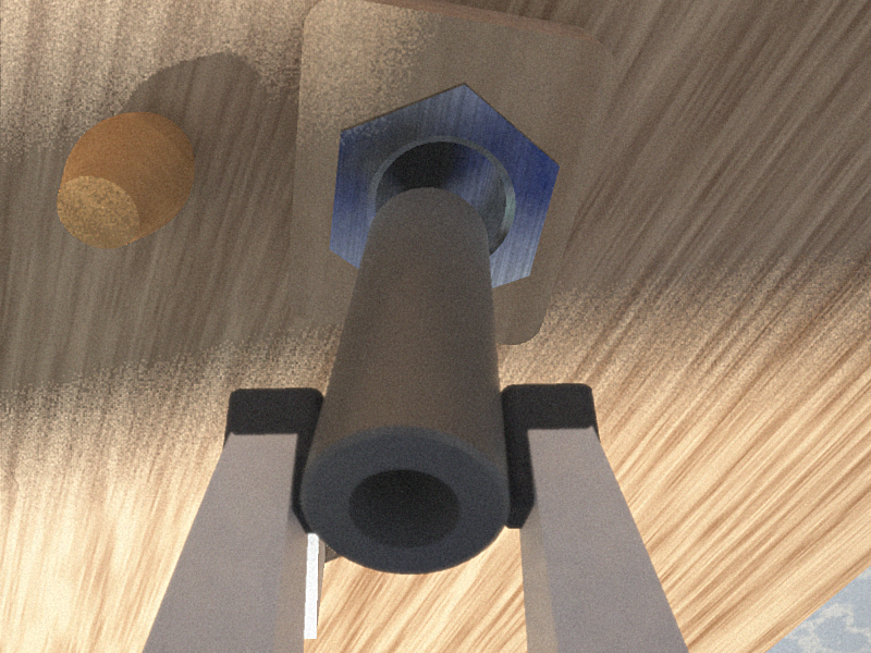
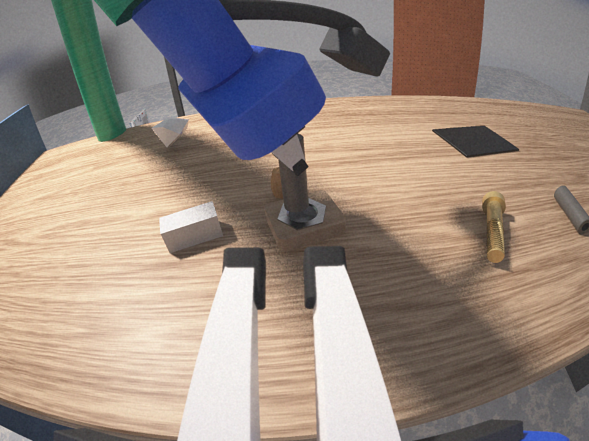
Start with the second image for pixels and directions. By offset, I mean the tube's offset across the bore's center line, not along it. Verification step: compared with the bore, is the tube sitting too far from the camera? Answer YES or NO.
YES

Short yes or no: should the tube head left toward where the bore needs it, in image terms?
No

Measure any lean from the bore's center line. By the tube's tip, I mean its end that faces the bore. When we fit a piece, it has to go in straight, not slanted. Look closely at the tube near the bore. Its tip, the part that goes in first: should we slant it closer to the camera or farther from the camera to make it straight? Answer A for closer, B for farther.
B
